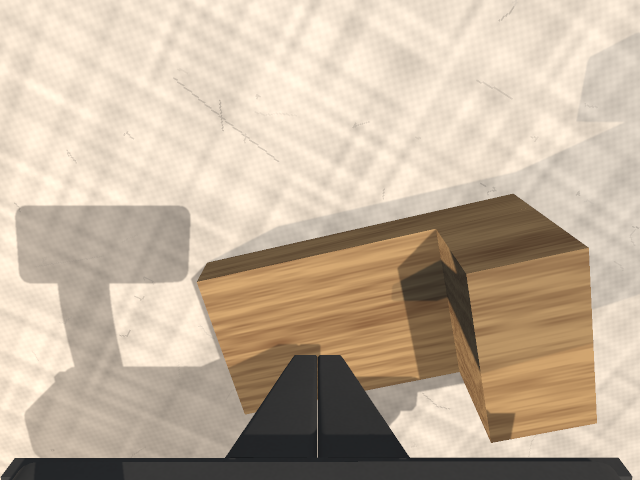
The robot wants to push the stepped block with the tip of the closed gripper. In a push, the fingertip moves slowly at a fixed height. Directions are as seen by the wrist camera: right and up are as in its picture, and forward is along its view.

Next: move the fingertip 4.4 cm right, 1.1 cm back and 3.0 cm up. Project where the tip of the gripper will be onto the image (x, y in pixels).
(473, 265)

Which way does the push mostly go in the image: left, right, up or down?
right

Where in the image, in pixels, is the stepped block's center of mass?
(420, 312)

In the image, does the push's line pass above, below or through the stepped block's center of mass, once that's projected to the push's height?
Above it

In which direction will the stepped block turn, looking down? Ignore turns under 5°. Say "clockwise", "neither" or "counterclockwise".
clockwise

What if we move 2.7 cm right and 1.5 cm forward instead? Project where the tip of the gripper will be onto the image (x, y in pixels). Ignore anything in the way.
(399, 350)

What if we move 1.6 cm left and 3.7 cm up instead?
(264, 238)

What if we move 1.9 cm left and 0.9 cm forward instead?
(259, 354)

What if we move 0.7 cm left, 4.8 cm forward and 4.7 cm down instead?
(301, 448)
